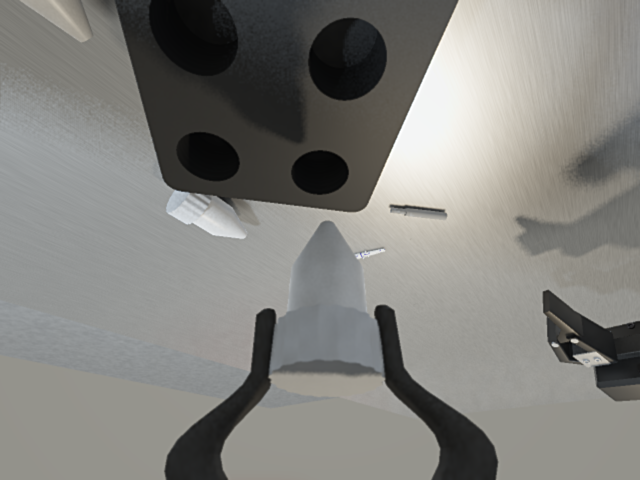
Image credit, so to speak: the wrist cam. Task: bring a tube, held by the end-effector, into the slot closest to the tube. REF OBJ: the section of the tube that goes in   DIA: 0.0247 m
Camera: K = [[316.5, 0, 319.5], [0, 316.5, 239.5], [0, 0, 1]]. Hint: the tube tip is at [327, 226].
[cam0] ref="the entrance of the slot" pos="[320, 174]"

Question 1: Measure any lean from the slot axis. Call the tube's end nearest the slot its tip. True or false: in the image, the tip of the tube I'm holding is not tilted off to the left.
True
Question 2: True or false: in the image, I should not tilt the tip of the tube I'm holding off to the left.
False
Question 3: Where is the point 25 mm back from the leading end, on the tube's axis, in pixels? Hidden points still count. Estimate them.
[327, 280]
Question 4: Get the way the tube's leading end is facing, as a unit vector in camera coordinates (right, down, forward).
[0.02, -0.75, 0.66]
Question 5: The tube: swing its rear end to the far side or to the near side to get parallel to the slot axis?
Far side
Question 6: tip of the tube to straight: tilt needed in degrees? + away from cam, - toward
-4°
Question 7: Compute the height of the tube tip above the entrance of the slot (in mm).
30.1
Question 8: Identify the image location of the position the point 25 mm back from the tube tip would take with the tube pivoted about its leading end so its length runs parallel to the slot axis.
[329, 282]
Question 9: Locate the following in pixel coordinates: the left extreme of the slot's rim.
[291, 174]
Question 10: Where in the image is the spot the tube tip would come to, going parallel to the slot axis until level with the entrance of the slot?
[325, 173]
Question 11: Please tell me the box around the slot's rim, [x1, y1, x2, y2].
[291, 150, 348, 194]
